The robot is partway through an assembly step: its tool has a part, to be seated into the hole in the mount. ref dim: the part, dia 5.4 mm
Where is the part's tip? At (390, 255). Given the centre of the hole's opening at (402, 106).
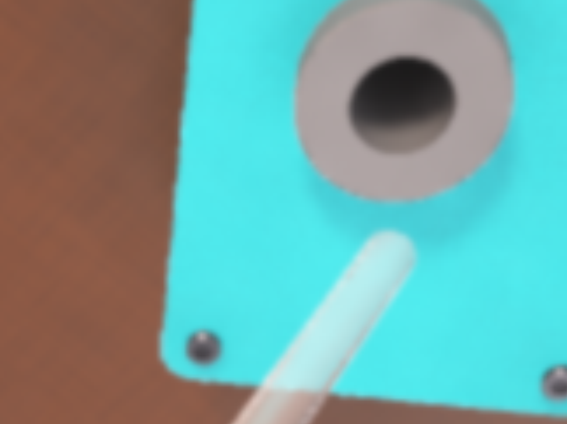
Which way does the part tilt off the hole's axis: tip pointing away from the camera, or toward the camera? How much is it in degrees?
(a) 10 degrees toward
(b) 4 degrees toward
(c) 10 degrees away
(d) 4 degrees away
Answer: d
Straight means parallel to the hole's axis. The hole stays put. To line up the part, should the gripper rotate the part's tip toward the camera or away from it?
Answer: Rotate the tip 4° toward the camera.
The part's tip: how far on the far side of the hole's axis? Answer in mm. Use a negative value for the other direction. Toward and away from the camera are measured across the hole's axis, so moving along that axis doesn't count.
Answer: +5.3
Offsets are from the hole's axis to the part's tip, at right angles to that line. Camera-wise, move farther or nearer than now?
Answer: Nearer
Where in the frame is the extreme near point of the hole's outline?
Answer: (402, 56)
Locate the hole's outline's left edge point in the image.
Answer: (348, 110)
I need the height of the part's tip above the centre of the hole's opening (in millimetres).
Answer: 24.0 mm
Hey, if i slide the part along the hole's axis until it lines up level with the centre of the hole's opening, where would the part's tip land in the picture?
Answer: (390, 151)
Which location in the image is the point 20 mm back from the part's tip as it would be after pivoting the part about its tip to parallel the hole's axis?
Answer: (389, 359)
